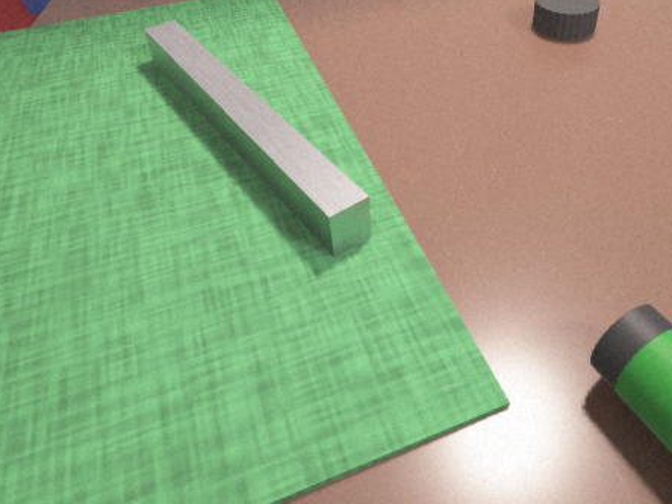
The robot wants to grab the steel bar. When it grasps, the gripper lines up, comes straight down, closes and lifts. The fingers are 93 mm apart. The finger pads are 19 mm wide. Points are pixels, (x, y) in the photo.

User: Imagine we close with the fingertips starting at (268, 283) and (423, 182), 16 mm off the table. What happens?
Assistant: It swings in the fingers, since they grip too far from its center of mass.
